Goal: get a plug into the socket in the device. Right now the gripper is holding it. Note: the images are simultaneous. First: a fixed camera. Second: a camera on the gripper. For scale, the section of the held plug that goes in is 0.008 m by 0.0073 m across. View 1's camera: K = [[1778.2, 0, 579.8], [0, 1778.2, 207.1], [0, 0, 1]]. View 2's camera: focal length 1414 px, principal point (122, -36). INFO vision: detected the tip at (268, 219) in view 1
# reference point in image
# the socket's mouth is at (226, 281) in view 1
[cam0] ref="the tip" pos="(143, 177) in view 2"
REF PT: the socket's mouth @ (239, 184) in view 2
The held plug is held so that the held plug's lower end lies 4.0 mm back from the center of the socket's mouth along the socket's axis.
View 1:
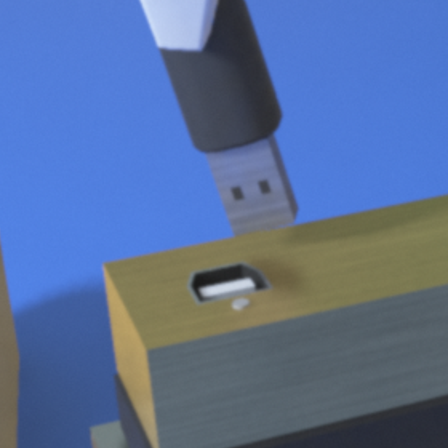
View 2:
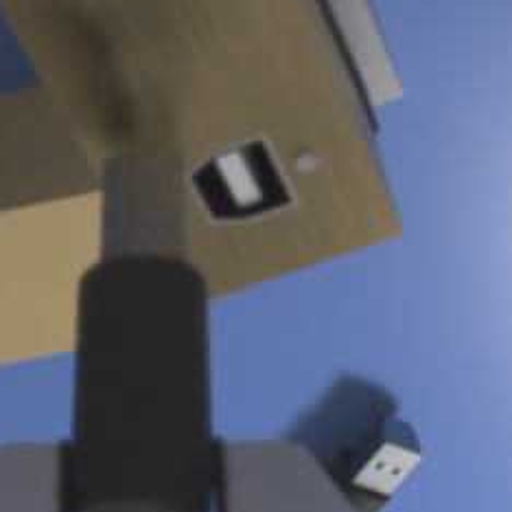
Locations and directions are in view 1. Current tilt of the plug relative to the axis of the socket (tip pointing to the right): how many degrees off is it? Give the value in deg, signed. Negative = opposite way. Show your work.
Tip at (268, 219)
20 mm back along its center line: (219, 75)
If it were straight, that would be at (255, 72)
The difference has a component of 35.6 px to the left
At about 8.25 px/mm, that's 35.6 / 8.25 = 4.3 mm
Its back end leans asin(4.3 / 20) = 12° that way, so its tip points to the right
=> 12
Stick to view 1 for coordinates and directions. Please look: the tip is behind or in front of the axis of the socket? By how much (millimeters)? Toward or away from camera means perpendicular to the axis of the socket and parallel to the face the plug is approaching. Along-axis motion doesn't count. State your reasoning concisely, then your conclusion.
View 1: tip at (268, 219), socket at (226, 281)
View 2: tip at (143, 177), socket at (239, 184)
Let g be the gap along the axis, d the offset away from view 1's camera, and s the offset to the right in view 1
s ≈ 6.0 mm
In view 1 it looks 7.4 mm out along the axis: 0.89 g + 0.46 d - 0.01 s = 7.4
In view 2 it looks -8.6 mm across the axis (right is positive): -1.0 d - 0.03 s = -8.6
Solving: g = 4.0 mm, d = 8.4 mm
=> behind, 8.4 mm
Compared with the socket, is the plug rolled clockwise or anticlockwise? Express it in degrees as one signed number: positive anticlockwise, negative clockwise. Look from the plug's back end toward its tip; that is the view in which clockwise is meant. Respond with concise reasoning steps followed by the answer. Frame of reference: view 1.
Across its tip, its midline runs from (238, 226) to (298, 212)
Matched to the socket, that would run from (239, 230) to (297, 207)
So it's rolled about 23° clockwise
=> -23
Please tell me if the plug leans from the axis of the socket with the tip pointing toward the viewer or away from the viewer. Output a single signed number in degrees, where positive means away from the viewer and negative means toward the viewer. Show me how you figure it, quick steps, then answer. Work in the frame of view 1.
If it were straight, the plug would be seen about 65° from end-on
It's seen about 70° from end-on
Its back end leans 70 - 65 = 5° away from the viewer, so its tip points toward the viewer
=> -5
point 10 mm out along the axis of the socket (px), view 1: (218, 209)
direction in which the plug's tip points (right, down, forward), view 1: [0.23, 0.89, 0.39]
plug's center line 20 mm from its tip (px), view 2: (142, 374)
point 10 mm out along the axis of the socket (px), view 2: (250, 256)
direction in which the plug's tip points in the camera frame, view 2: [0.01, -0.69, 0.72]
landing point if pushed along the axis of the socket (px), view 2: (141, 150)
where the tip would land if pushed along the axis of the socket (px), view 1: (271, 246)
